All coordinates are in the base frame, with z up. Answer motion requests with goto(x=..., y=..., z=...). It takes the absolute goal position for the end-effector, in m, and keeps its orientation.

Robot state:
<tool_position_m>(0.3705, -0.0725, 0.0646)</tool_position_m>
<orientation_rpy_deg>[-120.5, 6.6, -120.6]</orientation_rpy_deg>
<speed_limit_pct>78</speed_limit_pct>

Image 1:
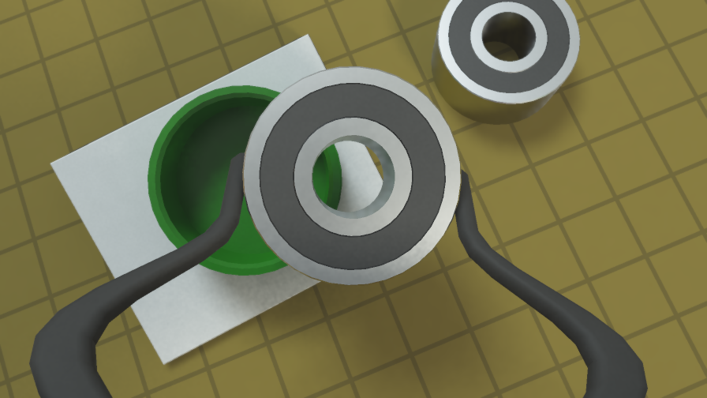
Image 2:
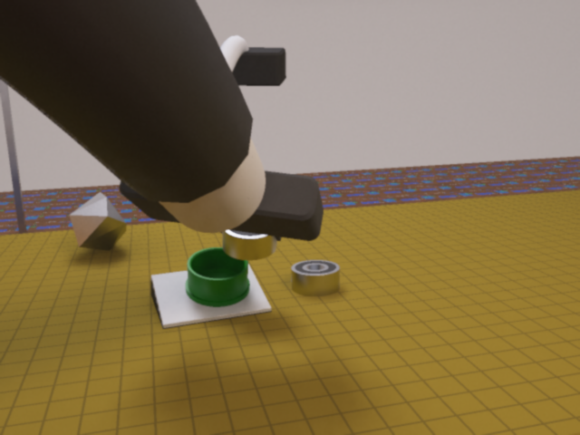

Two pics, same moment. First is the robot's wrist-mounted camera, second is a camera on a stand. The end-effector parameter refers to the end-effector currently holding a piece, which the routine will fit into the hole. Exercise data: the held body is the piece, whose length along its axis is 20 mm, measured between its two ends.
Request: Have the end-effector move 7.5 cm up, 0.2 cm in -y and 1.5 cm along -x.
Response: goto(x=0.3555, y=-0.0745, z=0.1396)
